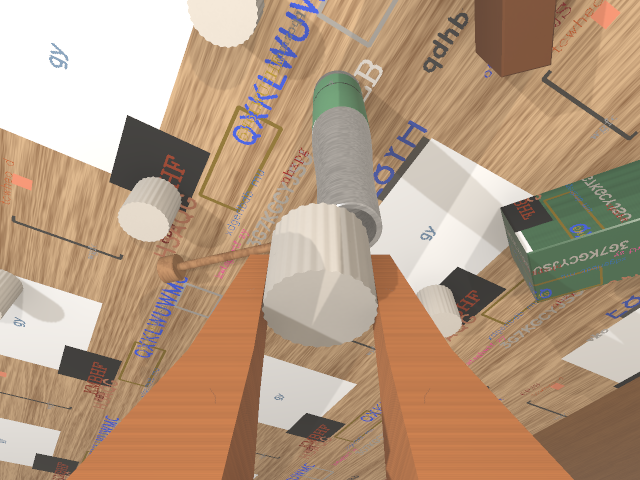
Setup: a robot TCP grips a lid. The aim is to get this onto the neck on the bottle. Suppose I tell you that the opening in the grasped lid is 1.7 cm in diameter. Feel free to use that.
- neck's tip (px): (349, 230)
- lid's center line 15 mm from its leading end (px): (320, 288)
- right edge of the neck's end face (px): (382, 228)
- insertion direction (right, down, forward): [0.00, -0.63, 0.78]
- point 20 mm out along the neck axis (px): (354, 289)
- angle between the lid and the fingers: 0.0°
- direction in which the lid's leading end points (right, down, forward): [0.00, -0.63, 0.78]
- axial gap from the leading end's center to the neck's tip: 5 mm
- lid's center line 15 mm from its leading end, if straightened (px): (320, 288)

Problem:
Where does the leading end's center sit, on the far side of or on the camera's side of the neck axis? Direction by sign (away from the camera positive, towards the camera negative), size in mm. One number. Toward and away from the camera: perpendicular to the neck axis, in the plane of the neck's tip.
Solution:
0

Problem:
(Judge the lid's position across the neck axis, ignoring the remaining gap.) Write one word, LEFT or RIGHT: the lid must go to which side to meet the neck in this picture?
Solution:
RIGHT
